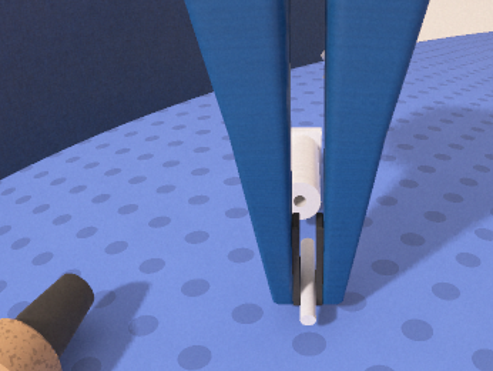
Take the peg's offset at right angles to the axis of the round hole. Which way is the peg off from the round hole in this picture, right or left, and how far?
Right, 3 mm

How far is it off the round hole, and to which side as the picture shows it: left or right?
3 mm to the right

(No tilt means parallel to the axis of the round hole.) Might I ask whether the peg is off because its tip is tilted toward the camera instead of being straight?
Yes

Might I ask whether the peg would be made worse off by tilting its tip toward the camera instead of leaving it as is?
Yes

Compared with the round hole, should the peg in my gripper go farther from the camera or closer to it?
It should go closer to the camera.

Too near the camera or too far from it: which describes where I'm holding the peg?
Too far from it.
